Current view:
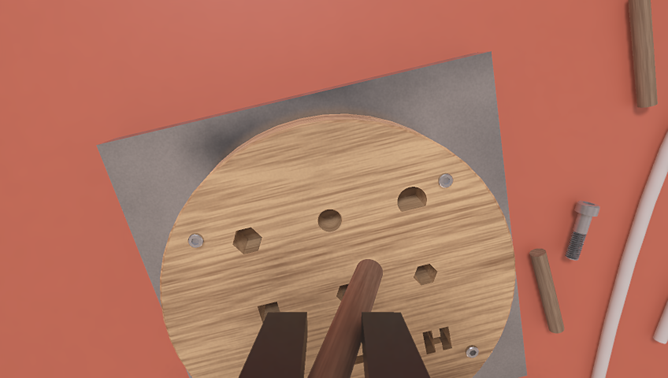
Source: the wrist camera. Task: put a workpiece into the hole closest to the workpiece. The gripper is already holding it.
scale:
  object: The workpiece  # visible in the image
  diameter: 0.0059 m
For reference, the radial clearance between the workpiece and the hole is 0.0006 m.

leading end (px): (369, 271)
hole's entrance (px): (329, 220)
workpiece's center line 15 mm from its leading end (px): (353, 312)
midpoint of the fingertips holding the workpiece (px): (334, 321)
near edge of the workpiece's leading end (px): (366, 259)
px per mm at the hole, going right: 3.4
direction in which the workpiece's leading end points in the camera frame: [0.27, -0.33, 0.90]
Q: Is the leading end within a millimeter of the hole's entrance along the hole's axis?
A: no
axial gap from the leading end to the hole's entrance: 3.41 cm
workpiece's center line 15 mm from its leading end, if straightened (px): (382, 309)
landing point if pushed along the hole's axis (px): (351, 217)
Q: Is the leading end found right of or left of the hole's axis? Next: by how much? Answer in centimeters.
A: 0.65 cm right
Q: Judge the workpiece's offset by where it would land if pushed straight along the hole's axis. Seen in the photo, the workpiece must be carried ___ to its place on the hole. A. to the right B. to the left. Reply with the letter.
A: B
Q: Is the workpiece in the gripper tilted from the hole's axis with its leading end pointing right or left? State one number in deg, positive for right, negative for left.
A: 21
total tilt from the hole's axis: 21°
